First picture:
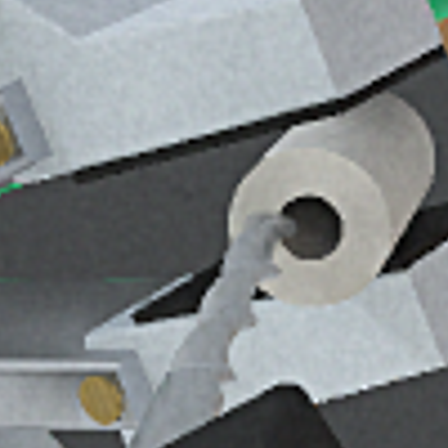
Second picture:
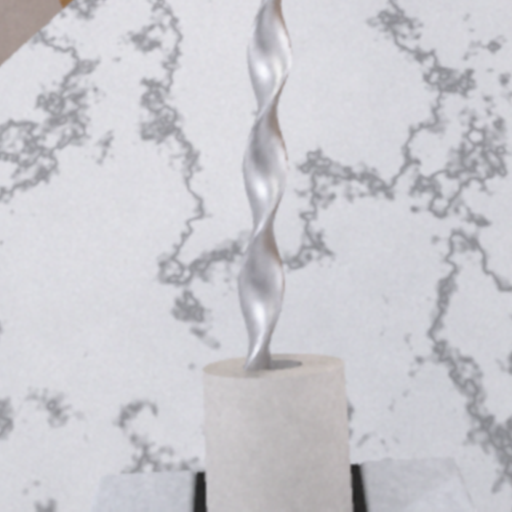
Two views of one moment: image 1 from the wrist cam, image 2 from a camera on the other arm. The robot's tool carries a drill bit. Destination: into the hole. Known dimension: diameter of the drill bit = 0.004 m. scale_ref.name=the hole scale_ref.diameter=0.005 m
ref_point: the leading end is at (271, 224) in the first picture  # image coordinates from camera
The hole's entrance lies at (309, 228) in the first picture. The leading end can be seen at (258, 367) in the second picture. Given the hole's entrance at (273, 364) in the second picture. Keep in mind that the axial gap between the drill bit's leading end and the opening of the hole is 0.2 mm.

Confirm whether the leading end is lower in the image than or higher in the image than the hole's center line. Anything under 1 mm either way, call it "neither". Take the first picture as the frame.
neither
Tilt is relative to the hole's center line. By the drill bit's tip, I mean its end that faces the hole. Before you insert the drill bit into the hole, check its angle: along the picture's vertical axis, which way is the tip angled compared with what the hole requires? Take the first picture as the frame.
Up
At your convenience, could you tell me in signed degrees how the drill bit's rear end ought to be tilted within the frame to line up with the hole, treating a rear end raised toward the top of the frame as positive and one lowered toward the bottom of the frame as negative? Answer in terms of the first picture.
+4°
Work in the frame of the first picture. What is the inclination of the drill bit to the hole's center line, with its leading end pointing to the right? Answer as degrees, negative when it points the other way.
-3
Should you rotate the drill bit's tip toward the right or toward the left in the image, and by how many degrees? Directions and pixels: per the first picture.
Toward the right, 3°
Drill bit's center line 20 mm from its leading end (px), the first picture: (228, 317)
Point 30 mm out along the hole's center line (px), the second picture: (258, 20)
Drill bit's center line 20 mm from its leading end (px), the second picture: (266, 127)
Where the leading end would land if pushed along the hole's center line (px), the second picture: (258, 370)
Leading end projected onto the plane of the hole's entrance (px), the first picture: (272, 223)
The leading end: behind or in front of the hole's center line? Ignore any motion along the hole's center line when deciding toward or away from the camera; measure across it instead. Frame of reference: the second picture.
In front
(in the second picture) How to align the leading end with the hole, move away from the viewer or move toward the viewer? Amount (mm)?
2.5 mm away
